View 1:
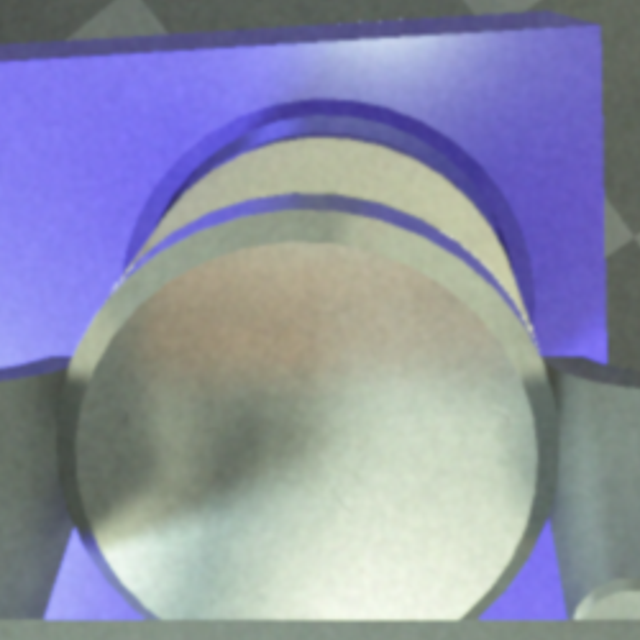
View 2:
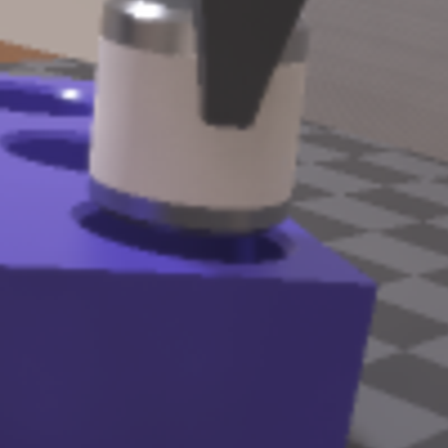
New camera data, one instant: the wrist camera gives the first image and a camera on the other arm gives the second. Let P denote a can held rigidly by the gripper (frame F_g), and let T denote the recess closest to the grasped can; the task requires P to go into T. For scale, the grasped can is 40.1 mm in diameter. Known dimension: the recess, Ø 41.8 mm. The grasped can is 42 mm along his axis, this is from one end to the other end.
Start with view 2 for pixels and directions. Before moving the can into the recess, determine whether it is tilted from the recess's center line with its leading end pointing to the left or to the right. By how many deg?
2° right
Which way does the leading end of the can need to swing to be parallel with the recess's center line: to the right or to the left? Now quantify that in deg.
2° left
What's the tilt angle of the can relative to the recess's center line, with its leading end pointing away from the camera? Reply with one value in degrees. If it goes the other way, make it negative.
1
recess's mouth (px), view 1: [327, 307]
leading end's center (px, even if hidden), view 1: [327, 314]
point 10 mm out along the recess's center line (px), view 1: [324, 331]
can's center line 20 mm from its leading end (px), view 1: [319, 375]
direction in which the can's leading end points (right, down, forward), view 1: [0.00, -0.30, 0.96]
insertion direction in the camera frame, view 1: [0.00, -0.26, 0.97]
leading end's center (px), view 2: [187, 211]
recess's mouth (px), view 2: [183, 228]
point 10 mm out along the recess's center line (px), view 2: [190, 179]
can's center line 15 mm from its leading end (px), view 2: [195, 137]
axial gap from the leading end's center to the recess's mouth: 4 mm
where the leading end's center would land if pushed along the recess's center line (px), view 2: [184, 228]
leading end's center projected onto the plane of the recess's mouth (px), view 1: [328, 306]
